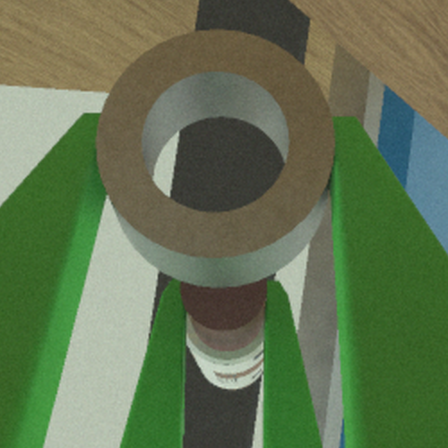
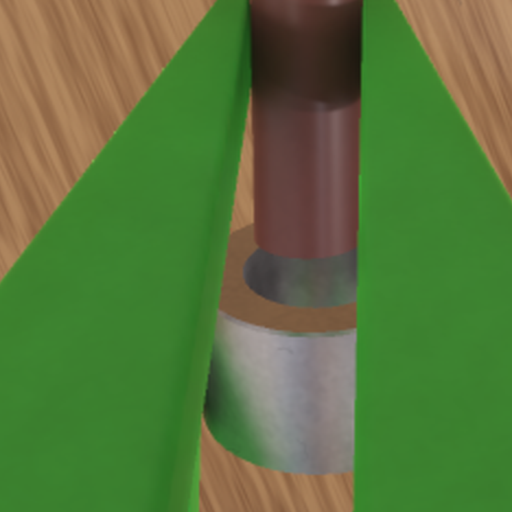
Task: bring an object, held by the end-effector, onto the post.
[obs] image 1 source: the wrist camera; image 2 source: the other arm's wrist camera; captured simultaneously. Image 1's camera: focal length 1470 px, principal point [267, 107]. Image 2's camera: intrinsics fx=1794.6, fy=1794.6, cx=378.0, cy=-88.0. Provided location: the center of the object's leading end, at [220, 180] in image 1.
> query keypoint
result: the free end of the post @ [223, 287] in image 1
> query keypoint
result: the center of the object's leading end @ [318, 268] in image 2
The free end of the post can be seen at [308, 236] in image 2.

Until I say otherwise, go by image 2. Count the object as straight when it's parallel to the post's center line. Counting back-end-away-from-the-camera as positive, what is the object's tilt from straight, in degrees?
5 degrees
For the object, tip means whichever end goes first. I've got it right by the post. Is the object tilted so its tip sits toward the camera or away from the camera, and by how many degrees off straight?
Tip toward the camera, 5°
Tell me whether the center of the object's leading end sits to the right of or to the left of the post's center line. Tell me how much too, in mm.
right, 1 mm
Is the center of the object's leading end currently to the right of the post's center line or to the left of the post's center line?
right
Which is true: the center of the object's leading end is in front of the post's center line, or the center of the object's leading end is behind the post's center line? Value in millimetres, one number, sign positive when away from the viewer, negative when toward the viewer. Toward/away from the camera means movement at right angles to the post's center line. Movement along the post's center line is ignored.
10
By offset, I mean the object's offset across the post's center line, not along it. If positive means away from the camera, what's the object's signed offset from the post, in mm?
+10 mm
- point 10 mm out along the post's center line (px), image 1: [222, 276]
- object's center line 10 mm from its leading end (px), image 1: [216, 153]
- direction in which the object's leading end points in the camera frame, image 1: [0.00, 0.31, 0.95]
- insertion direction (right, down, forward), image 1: [-0.01, 0.23, 0.97]
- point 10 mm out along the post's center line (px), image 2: [309, 344]
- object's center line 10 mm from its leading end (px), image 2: [321, 363]
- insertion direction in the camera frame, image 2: [0.00, -0.97, -0.23]
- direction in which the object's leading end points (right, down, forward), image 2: [-0.02, -0.95, -0.32]
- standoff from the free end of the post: 8 mm
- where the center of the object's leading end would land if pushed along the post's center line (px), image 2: [318, 190]
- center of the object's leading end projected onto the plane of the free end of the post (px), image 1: [221, 193]
